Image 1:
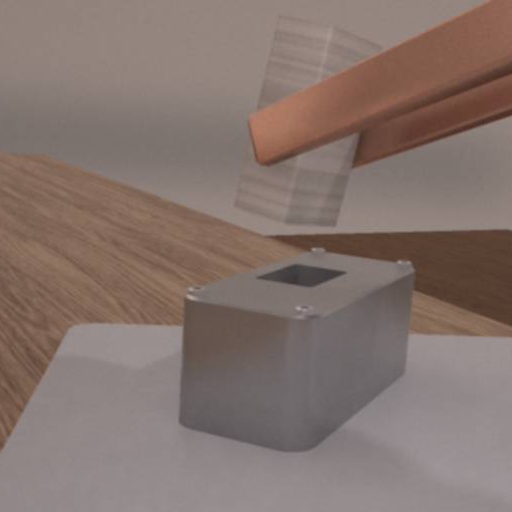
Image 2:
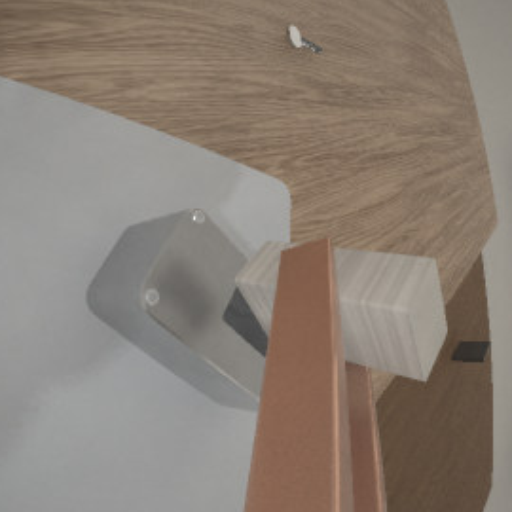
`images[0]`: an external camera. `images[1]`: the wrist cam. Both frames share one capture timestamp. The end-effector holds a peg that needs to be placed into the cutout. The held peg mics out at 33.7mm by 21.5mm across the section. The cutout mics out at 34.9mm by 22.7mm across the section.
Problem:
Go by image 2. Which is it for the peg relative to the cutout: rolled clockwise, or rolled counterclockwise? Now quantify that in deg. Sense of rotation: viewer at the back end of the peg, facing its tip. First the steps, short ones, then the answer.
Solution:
Across its tip, its midline runs from (253, 312) to (284, 272)
Matched to the cutout, that would run from (255, 315) to (282, 269)
So it's rolled about 10° clockwise
=> 10° clockwise

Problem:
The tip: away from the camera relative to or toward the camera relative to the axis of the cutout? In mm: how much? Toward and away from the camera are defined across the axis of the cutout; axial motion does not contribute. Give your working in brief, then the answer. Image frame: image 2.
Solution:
Image 2: tip at (269, 292), cutout at (255, 318)
Image 1: tip at (286, 217), cutout at (303, 275)
Let g be the gap along the axis, d the offset away from image 2's camera, and s the offset downward in image 2
s ≈ -10.7 mm
In image 2 it looks 5.3 mm out along the axis: 0.75 g + 0.66 d + 0.02 s = 5.3
In image 1 it looks 19.2 mm out along the axis: 0.98 g + 0.2 d + 0.04 s = 19.2
Solving: g = 23.9 mm, d = -18.8 mm
=> 18.8 mm toward

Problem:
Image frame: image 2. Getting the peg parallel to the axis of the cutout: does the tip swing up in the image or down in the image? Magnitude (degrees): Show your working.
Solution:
Tip at (269, 292)
50 mm back along its center line: (390, 315)
If it were straight, that would be at (393, 286)
The difference has a component of 28.6 px down in the image
At about 3.23 px/mm, that's 28.6 / 3.23 = 8.9 mm
Its back end leans asin(8.9 / 50) = 10° that way, so its tip points up in the image
=> 10° down

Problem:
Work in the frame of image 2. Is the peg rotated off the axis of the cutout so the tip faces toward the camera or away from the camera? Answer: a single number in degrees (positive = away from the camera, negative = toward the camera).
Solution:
1
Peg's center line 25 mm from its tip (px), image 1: (304, 145)
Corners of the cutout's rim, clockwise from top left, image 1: (253, 278), (295, 263), (349, 272), (311, 287)
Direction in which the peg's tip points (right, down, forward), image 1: [-0.25, 0.95, 0.17]
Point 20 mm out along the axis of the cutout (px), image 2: (291, 318)
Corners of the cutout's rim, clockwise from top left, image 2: (242, 274), (283, 318), (267, 359), (221, 318)
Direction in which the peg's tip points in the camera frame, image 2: [-0.75, -0.13, 0.65]
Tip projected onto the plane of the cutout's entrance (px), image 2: (225, 294)
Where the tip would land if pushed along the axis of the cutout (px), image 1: (281, 285)
